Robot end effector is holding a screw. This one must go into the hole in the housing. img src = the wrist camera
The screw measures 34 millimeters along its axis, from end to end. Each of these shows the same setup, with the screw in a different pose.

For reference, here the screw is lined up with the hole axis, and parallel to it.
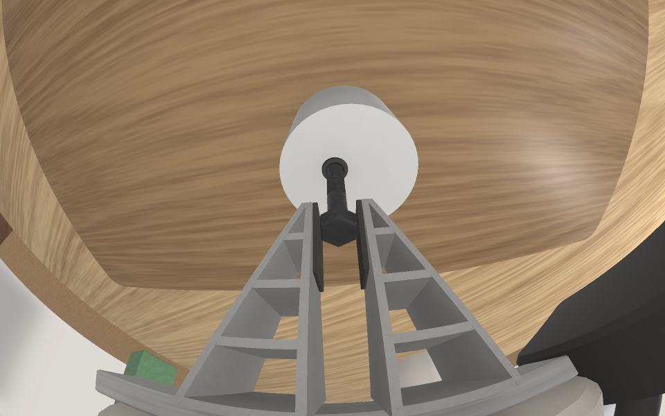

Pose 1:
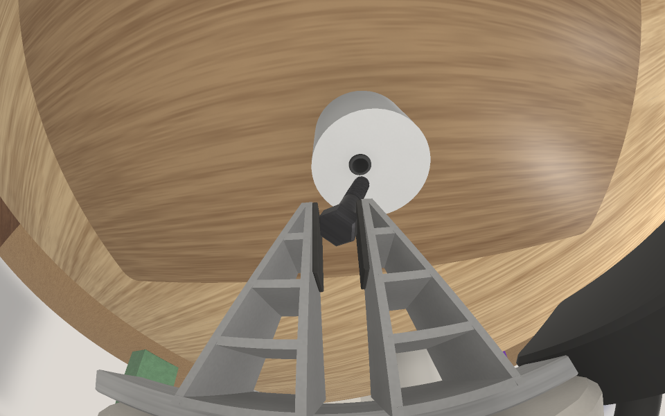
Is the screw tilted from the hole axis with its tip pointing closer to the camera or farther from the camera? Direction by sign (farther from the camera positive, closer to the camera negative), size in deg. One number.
13.8
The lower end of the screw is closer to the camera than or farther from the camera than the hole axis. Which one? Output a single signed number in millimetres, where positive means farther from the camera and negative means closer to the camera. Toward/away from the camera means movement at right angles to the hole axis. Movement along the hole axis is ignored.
-0.9
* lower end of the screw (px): x=361, y=183
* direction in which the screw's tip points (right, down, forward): [0.29, -0.42, 0.86]
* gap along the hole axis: 15.8 mm
